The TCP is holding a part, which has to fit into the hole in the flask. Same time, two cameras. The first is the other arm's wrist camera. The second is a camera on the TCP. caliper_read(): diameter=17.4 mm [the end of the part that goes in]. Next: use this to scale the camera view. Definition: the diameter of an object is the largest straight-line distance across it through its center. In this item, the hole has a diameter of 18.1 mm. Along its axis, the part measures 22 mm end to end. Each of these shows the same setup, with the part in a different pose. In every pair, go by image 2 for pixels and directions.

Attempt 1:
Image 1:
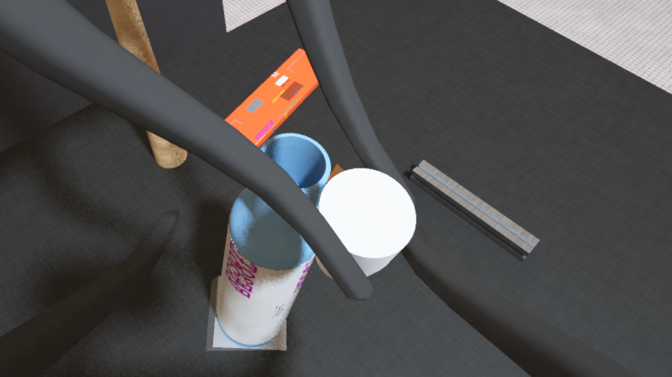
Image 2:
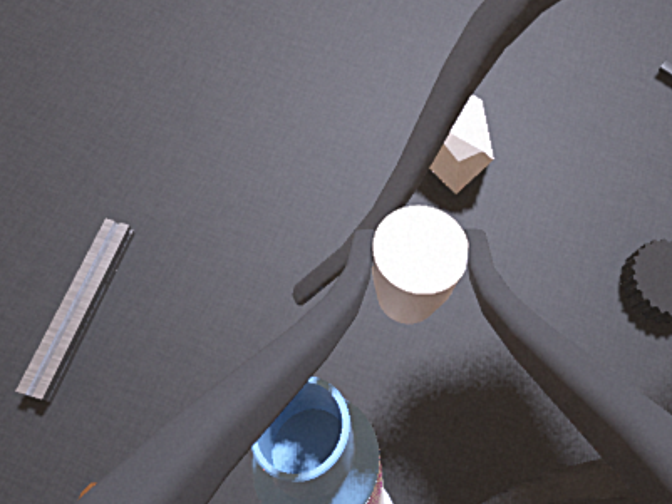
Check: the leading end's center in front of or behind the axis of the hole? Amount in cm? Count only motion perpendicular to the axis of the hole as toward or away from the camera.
Behind, 2.0 cm

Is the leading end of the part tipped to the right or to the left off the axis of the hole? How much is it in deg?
Left, 6°

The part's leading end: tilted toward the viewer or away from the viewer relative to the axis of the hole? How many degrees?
Away, 1°

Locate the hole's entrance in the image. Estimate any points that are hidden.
(299, 425)

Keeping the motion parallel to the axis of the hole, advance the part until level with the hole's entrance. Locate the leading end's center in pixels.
(407, 312)

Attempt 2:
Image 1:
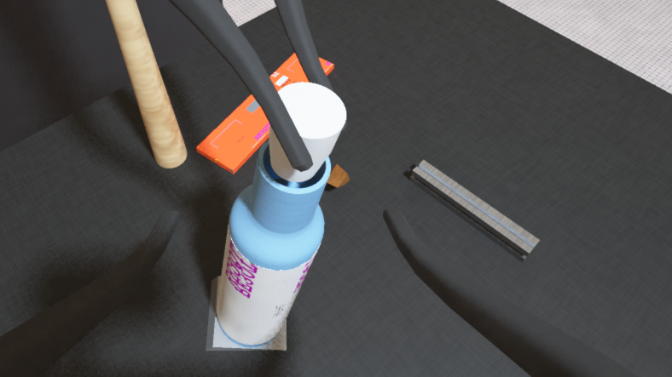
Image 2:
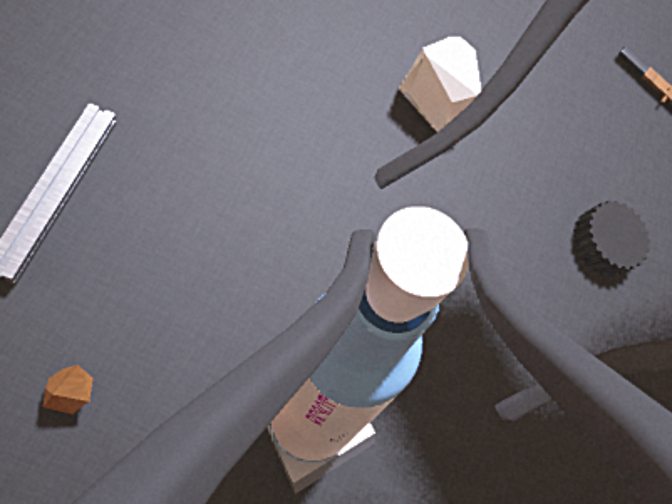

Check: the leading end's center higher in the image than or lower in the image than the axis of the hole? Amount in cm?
0.0 cm

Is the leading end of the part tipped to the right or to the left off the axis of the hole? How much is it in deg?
0°

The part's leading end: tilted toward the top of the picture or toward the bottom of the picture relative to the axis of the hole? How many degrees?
0°

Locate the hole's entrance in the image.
(394, 292)

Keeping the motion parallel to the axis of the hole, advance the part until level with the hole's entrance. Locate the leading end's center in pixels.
(396, 292)

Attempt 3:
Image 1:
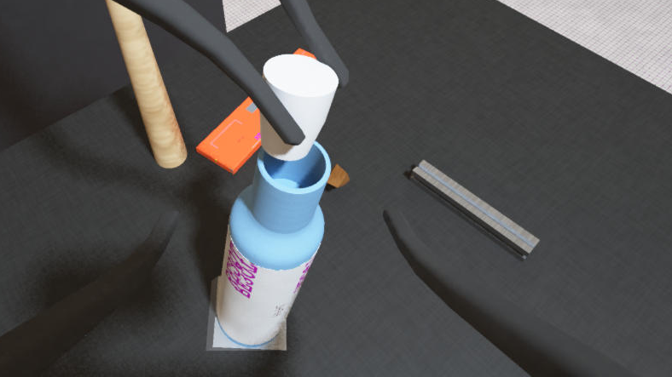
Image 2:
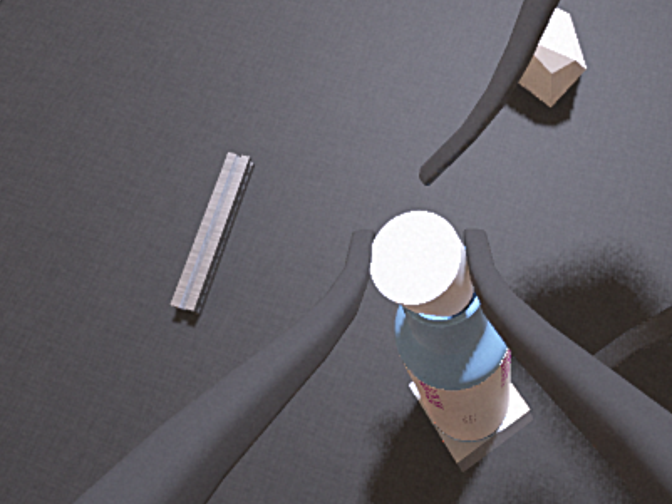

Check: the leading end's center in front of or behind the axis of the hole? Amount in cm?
In front, 0.4 cm

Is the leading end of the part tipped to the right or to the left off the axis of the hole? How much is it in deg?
Right, 11°

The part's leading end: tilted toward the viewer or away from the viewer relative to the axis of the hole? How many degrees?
Away, 3°

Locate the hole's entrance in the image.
(440, 281)

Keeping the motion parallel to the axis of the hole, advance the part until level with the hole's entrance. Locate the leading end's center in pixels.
(446, 296)
